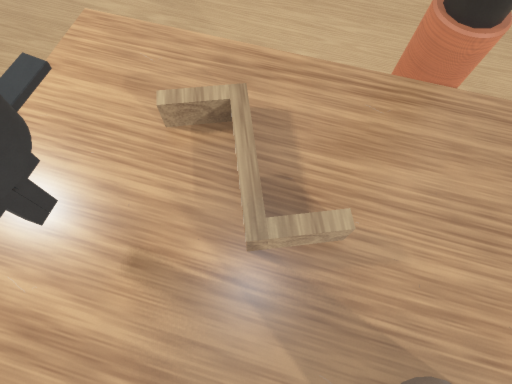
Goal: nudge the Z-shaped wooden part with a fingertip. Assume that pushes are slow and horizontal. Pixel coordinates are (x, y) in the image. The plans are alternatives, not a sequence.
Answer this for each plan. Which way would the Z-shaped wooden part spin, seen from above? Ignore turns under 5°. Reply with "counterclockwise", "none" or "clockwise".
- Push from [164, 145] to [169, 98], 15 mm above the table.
clockwise
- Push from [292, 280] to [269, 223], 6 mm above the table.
none
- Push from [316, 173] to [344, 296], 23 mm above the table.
clockwise
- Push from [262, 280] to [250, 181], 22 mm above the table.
none
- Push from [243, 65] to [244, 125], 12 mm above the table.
none
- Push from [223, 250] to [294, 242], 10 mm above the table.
counterclockwise
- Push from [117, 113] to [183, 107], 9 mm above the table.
clockwise
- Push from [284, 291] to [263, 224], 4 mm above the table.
none
